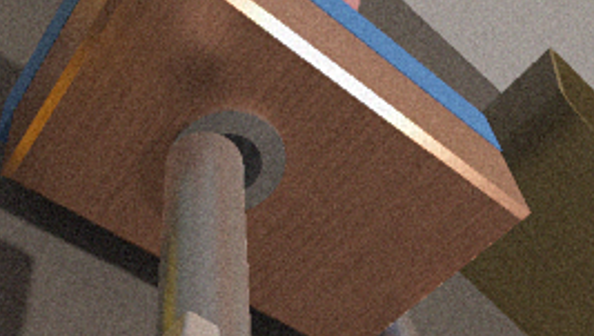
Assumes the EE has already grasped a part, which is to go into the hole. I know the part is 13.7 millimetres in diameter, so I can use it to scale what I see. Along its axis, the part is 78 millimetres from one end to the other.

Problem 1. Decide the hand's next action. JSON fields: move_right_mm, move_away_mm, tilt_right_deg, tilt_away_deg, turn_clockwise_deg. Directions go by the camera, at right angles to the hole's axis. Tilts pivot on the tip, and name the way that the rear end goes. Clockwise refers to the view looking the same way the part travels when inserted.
{"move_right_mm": 4.2, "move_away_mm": 9.8, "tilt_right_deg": 3, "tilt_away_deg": -1, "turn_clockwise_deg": 0}
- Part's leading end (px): (204, 166)
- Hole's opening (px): (226, 165)
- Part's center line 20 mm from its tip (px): (203, 239)
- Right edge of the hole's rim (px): (262, 161)
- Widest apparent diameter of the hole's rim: 70 px
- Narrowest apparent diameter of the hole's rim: 60 px
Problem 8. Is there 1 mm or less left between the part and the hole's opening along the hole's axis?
No
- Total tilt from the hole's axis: 2.8 deg
